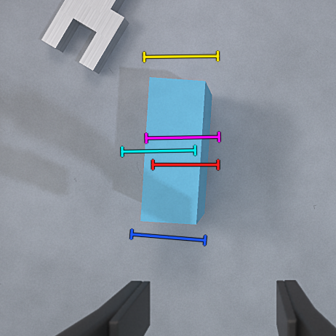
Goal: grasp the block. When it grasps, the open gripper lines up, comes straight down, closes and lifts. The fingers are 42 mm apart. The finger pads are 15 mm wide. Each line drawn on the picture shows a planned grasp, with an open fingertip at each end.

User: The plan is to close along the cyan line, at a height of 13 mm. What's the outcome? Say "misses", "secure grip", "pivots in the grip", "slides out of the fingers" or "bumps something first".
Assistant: bumps something first
